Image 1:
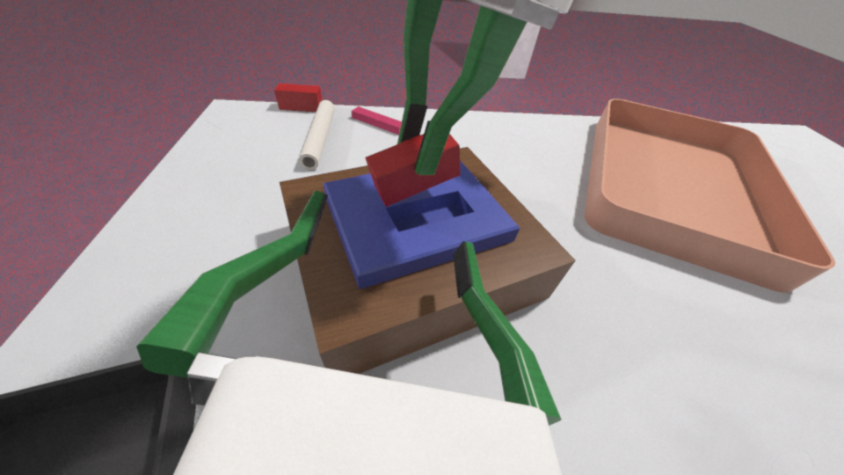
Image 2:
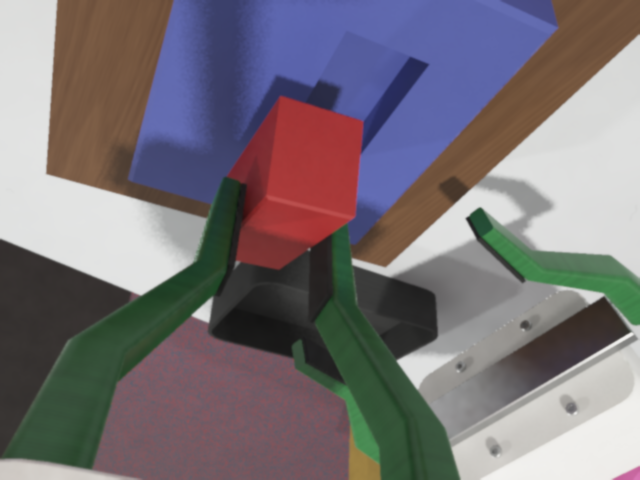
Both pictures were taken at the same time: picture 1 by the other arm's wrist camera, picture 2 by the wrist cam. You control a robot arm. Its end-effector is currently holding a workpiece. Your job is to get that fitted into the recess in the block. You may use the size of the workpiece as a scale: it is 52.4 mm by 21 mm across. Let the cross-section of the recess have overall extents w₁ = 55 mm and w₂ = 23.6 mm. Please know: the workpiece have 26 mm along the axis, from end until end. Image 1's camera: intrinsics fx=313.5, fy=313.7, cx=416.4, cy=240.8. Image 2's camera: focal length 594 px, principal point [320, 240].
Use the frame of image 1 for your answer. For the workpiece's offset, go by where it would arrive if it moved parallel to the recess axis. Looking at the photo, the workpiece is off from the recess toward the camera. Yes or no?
No
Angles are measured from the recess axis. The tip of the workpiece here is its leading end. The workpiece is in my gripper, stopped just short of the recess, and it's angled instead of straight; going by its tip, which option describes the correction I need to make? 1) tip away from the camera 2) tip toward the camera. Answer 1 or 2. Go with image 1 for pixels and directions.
2
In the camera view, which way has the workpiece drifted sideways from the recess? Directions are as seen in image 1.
To the left
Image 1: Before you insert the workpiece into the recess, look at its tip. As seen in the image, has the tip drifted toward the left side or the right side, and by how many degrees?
The right side, 11 degrees
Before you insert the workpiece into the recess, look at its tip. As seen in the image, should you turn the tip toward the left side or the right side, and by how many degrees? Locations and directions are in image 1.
The left side, 11 degrees
